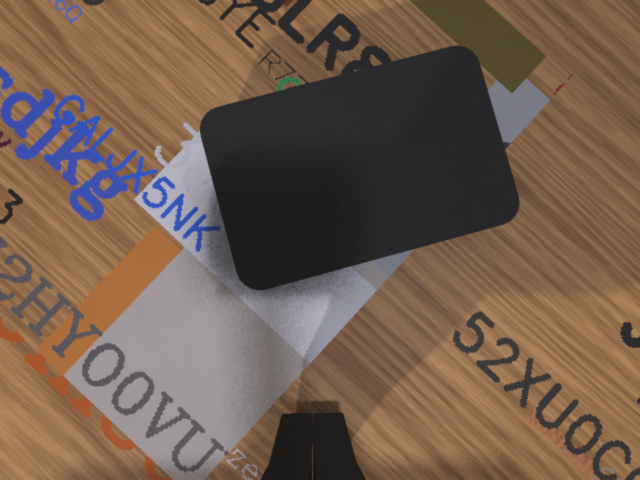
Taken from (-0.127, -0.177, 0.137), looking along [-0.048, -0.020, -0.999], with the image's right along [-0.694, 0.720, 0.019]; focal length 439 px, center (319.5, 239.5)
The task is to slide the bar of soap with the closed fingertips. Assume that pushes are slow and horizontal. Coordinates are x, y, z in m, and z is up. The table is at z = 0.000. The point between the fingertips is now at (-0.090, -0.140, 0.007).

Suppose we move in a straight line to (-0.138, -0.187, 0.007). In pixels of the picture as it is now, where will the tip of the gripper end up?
(312, 210)

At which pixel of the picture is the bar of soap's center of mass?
(355, 174)

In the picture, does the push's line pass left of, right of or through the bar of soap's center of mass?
Left of it

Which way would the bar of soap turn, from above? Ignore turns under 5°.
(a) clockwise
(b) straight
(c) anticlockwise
a

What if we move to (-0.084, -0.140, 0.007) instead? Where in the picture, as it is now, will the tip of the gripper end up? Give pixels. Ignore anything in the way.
(299, 455)

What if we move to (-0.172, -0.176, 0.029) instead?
(438, 134)
